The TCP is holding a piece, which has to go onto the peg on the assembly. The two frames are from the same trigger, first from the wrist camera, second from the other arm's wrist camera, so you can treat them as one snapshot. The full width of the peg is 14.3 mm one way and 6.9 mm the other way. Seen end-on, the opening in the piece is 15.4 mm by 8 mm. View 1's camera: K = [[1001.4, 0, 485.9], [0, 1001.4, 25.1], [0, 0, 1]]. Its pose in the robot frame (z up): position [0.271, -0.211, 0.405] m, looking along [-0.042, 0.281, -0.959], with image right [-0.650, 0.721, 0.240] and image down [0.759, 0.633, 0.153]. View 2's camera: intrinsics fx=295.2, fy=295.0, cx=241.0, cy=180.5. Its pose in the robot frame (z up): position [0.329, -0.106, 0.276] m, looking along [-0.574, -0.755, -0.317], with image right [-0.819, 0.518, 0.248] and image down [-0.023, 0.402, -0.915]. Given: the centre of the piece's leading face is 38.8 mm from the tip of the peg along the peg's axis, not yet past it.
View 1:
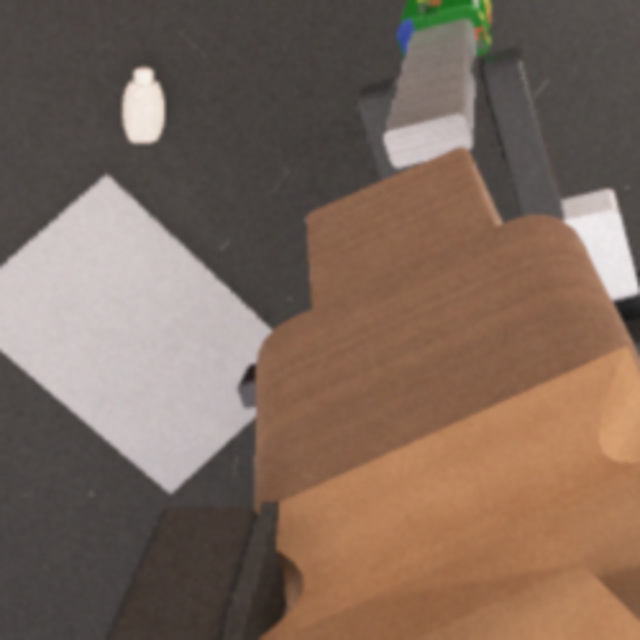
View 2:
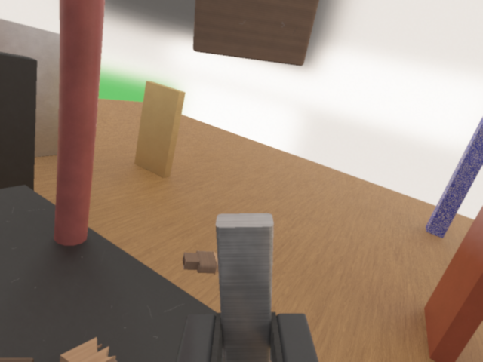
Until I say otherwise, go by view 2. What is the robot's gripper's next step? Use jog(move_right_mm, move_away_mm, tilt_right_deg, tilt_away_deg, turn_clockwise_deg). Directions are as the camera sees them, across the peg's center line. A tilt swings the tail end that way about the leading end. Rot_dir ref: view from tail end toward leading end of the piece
jog(-0.8, -4.6, -9, 10, 7)

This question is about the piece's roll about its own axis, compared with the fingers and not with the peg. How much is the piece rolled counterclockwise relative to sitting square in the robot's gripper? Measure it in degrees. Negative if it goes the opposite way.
21

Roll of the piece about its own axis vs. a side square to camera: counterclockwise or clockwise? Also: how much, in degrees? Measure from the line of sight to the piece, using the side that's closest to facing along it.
counterclockwise, 8°
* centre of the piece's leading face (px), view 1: (407, 222)
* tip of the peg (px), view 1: (428, 141)
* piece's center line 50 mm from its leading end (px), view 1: (480, 553)
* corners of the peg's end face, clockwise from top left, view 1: (381, 132), (463, 112), (474, 149), (393, 169)
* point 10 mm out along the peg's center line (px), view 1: (424, 165)
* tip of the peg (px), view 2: (244, 220)
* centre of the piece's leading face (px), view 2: (245, 52)
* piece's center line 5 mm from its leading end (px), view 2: (249, 27)
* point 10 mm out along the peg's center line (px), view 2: (244, 183)
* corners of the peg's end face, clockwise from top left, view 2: (217, 213), (271, 213), (274, 226), (215, 227)
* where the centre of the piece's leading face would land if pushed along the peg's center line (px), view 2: (247, 211)
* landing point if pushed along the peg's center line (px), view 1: (425, 115)
